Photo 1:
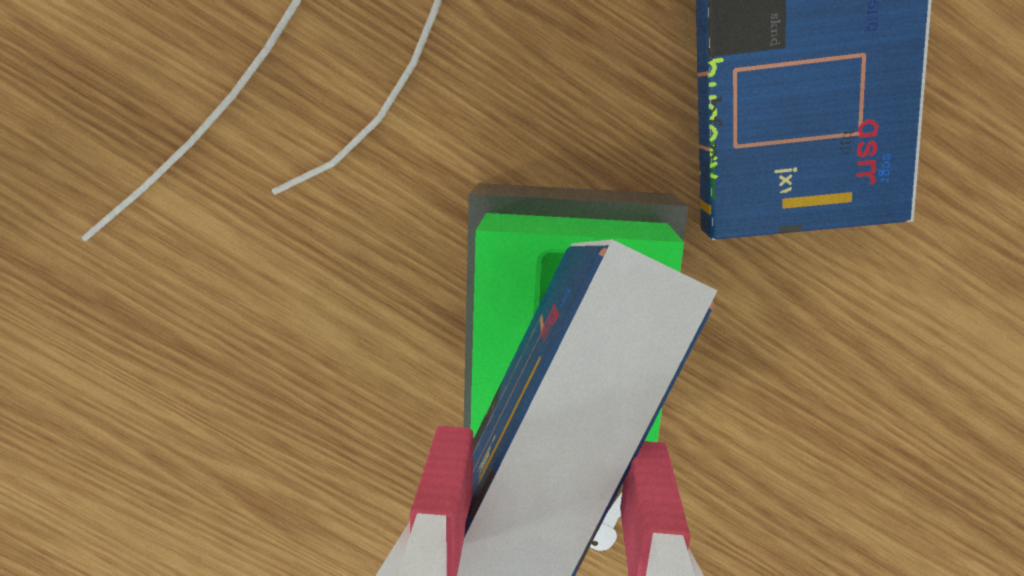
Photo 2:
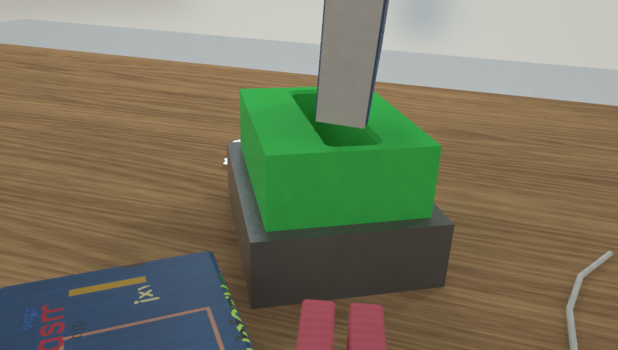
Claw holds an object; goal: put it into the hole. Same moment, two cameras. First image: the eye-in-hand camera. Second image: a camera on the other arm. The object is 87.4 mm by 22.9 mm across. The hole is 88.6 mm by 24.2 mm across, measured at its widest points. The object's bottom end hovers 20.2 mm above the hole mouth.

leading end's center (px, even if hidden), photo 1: x=545, y=362
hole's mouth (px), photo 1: x=565, y=360
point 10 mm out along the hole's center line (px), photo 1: x=565, y=371
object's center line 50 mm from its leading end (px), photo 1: x=548, y=395
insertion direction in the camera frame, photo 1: [0.07, -0.30, 0.95]
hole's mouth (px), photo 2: x=329, y=113
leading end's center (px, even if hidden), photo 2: x=352, y=78
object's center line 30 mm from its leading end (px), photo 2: x=359, y=18
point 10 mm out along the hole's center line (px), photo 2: x=330, y=94
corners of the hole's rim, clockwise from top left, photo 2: x=290, y=91, x=330, y=89, x=381, y=142, x=328, y=145
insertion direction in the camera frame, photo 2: [-0.03, 0.91, 0.41]
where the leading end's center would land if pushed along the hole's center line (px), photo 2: x=349, y=117
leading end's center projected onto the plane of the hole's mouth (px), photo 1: x=546, y=341

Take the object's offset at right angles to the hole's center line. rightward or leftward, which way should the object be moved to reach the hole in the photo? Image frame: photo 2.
leftward

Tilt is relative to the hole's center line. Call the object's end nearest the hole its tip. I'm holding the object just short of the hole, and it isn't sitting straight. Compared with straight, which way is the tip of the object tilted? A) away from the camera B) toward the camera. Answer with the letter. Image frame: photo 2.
A

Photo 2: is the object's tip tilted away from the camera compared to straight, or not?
yes

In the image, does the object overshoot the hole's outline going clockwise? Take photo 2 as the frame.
Yes.

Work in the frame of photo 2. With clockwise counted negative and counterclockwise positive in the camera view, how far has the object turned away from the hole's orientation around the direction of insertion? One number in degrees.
-23°

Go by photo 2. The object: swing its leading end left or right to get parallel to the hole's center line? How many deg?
right, 3°

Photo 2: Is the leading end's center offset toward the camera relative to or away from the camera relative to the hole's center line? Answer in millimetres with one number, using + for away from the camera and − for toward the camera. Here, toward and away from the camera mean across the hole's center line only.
-5.1

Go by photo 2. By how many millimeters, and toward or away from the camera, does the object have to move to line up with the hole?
5.1 mm away from the camera.

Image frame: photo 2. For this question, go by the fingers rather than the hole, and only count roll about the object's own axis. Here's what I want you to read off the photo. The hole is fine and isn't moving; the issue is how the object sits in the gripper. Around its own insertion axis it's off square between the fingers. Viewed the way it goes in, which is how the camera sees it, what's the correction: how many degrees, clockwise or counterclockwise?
22 degrees counterclockwise

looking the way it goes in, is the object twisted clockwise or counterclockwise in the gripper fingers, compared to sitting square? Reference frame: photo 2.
clockwise

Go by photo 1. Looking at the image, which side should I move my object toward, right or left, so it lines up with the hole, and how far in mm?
Right, 7.7 mm

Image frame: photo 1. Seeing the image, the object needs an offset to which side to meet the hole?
The right
